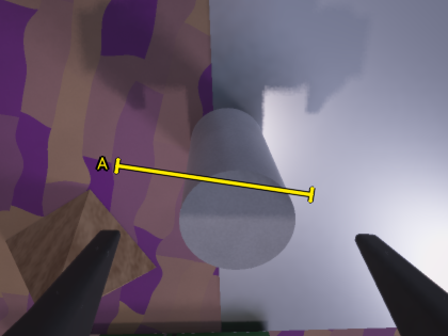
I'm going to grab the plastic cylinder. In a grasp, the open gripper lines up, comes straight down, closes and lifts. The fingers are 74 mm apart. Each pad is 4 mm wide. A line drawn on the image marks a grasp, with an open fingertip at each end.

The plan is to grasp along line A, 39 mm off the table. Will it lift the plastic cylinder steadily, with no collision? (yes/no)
yes
